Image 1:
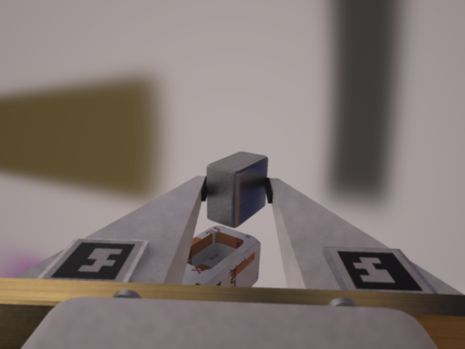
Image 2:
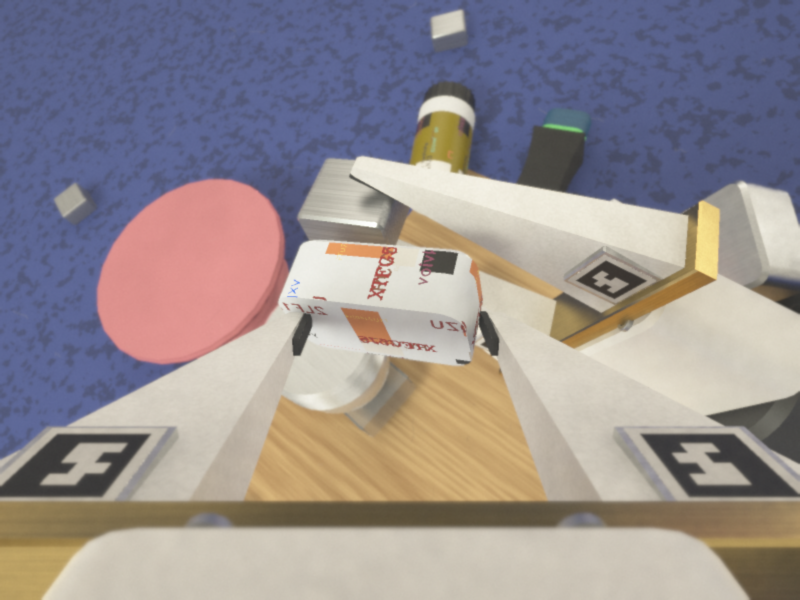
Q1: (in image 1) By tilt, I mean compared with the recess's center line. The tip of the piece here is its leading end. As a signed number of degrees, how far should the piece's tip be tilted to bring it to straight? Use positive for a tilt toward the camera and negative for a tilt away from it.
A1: +3.2°

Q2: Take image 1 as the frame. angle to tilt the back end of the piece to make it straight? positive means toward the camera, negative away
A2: -3.2°

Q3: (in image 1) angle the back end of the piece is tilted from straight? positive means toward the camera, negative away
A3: +3.2°

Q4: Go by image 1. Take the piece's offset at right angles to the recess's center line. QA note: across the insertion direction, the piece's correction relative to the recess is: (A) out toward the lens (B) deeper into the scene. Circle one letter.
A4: A

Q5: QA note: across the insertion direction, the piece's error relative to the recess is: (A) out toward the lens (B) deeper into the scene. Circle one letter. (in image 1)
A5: B

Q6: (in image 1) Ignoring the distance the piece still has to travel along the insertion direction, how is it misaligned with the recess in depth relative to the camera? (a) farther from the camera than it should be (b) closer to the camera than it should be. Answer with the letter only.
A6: a

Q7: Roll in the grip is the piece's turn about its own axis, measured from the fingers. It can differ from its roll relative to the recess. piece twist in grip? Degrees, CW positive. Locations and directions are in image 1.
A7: +31.0°

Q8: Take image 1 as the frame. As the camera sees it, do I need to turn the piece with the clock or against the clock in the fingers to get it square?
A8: against

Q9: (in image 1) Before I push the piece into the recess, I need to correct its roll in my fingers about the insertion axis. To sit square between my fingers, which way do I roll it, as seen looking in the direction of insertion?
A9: Counterclockwise

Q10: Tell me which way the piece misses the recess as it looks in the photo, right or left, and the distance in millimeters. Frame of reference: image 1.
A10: Right, 9.7 millimeters

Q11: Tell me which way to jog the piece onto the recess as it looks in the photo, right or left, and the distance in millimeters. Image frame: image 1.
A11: Left, 9.7 millimeters
